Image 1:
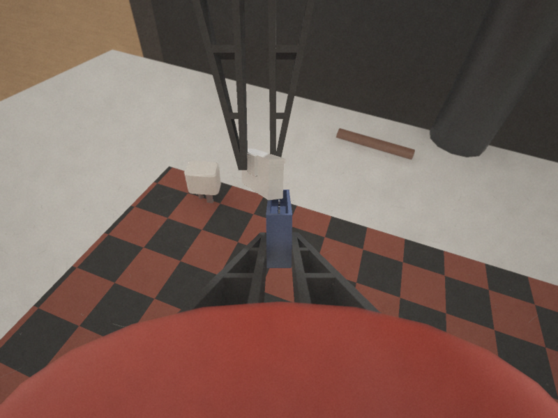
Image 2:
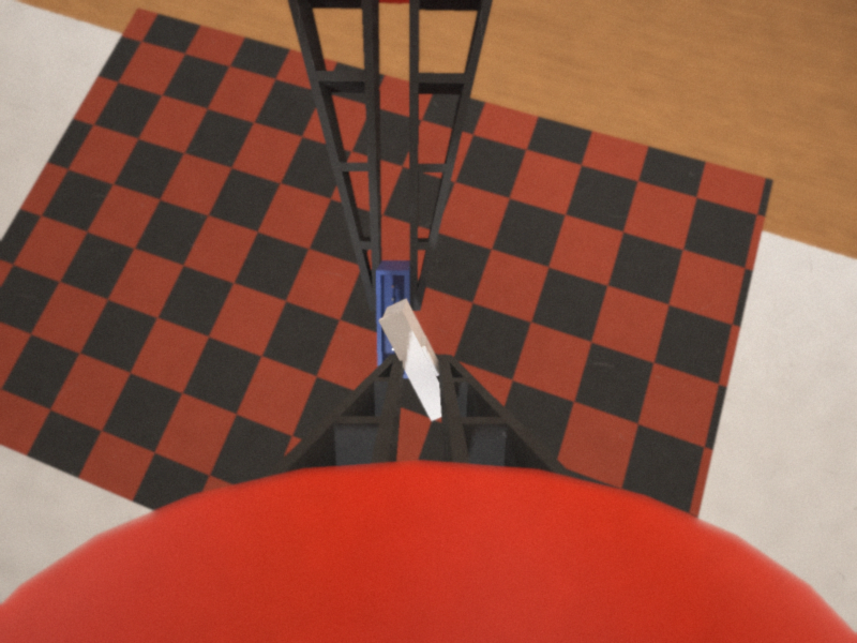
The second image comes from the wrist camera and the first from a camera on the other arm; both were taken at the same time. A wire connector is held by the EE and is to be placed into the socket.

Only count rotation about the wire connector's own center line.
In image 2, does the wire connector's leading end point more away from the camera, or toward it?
away

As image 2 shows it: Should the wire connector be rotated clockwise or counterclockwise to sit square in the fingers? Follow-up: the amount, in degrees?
26 degrees clockwise
